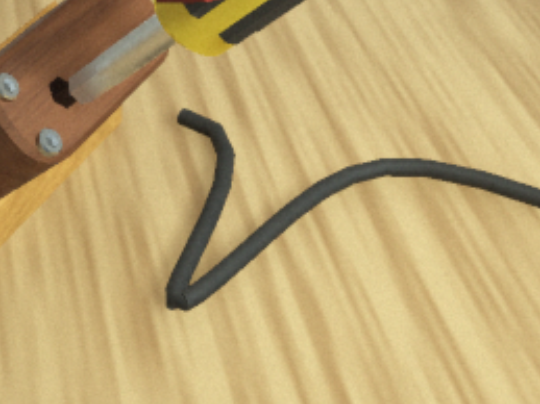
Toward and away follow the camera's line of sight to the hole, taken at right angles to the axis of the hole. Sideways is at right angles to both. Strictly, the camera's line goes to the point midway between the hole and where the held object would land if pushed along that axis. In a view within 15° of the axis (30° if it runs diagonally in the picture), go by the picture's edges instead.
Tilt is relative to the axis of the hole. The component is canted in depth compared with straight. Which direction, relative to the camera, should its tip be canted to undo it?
Away from the camera
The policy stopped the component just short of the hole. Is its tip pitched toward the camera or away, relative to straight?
Its tip is pitched toward the camera.
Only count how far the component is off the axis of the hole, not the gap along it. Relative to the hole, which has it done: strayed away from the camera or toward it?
away
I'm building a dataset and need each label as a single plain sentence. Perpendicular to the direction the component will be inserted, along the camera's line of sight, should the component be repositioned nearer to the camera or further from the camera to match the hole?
It should be repositioned nearer to the camera.
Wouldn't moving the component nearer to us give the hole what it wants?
Yes
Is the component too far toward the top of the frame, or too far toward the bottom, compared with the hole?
Too far toward the bottom
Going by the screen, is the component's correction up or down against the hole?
The correction is up on the screen.
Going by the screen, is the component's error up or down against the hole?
The error is down on the screen.
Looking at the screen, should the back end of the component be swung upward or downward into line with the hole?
downward
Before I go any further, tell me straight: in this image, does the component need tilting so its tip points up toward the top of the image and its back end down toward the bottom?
Yes
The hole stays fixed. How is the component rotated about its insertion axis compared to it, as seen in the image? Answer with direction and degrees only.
clockwise 17 degrees
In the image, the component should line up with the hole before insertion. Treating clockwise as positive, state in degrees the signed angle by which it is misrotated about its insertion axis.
+17°
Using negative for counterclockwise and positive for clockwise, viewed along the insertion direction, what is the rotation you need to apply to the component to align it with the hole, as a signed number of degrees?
-17°
